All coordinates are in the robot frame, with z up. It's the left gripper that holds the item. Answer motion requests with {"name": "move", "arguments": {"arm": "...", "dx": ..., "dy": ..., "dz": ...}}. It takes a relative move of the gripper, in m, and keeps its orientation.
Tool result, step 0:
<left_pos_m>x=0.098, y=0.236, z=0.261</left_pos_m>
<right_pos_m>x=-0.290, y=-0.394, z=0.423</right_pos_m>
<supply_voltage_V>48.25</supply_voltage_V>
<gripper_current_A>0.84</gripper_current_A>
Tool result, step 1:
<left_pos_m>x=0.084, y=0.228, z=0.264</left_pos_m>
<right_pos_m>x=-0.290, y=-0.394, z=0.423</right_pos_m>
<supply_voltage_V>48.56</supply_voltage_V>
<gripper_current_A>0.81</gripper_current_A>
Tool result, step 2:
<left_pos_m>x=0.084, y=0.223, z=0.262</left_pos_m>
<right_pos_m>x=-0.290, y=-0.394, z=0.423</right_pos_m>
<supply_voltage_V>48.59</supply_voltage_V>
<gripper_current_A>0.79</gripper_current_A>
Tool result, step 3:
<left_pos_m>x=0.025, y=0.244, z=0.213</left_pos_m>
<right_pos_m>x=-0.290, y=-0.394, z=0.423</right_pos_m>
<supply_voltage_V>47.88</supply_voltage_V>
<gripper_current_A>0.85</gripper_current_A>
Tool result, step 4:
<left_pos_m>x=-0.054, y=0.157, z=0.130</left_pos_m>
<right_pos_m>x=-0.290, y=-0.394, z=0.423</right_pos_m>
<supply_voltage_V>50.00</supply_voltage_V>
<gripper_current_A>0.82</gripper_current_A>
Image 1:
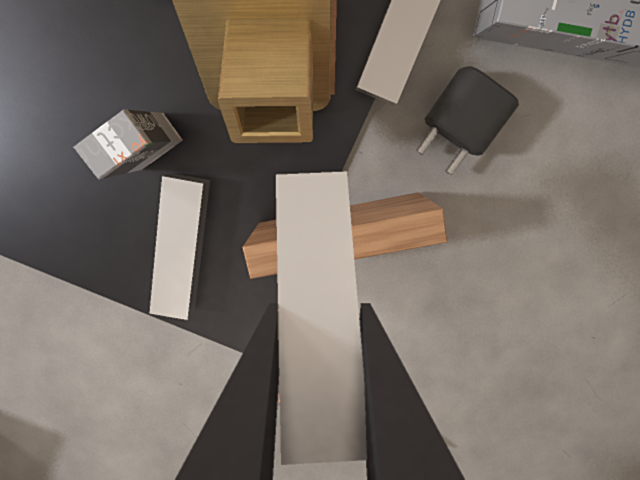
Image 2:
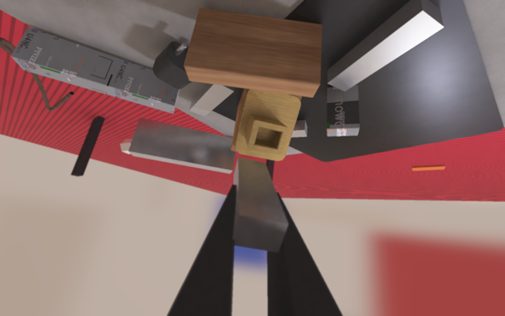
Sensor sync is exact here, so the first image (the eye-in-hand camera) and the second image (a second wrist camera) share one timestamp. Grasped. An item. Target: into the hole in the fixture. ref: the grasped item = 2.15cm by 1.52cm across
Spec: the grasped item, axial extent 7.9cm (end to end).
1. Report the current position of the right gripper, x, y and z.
x=-0.290, y=-0.394, z=0.423

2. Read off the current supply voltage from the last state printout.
50.00 V
